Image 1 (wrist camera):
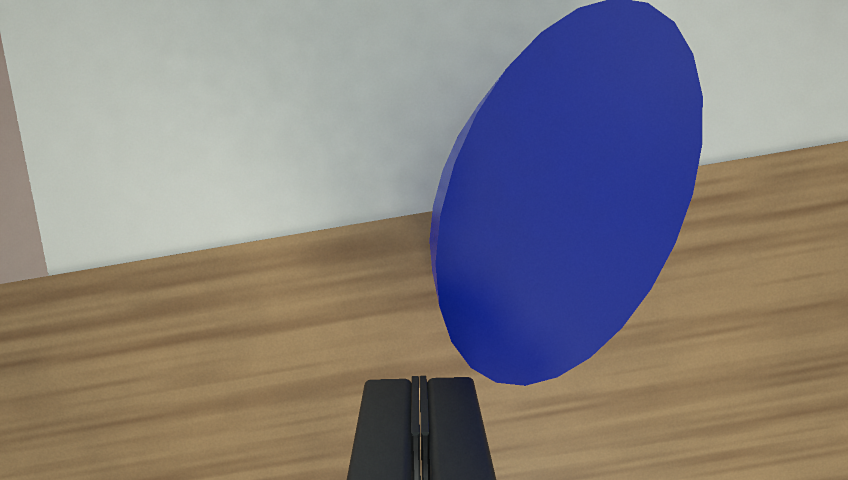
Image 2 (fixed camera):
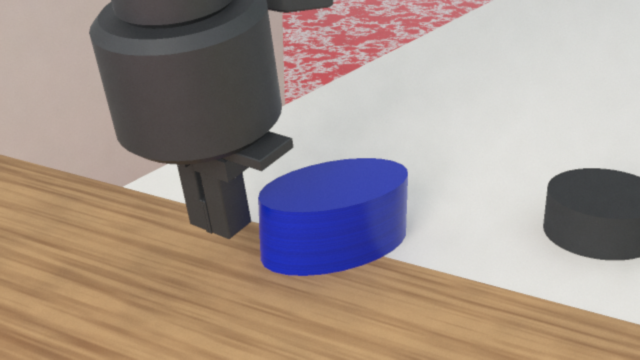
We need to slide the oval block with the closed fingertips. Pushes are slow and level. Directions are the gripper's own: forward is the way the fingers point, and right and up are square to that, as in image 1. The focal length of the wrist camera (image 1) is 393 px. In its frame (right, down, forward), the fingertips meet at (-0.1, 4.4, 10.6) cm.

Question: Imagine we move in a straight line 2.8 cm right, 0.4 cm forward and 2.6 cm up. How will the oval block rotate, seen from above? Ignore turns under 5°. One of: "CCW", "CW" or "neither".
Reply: CCW

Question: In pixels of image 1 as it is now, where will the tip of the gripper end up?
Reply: (524, 306)
